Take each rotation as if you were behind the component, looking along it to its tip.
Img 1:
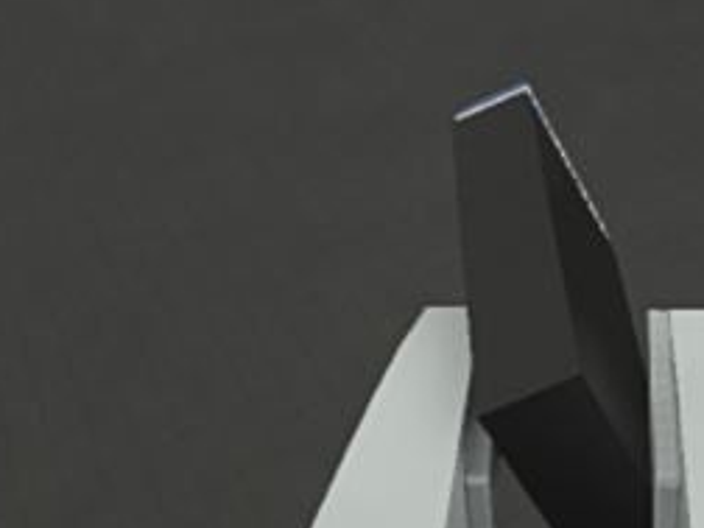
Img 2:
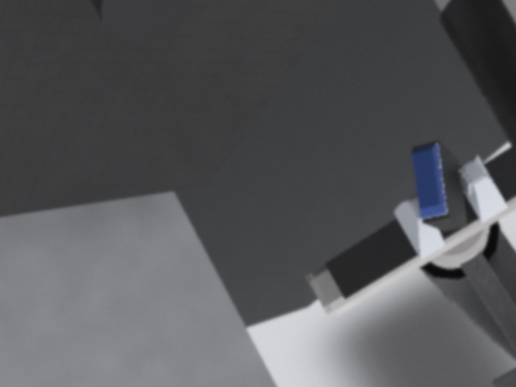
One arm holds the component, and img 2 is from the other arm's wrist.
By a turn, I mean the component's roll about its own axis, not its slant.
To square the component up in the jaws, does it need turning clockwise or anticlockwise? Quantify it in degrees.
Clockwise, 22 degrees
